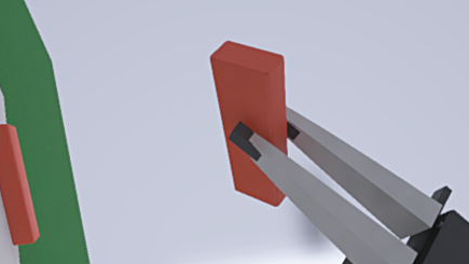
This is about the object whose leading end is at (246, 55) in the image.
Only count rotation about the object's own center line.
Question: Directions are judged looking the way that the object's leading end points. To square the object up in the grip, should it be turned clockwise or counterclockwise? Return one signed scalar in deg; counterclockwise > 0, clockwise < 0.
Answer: 0.0
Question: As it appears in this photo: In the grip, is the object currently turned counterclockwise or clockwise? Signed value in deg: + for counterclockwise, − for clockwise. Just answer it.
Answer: 0.0
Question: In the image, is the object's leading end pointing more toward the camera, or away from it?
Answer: Toward
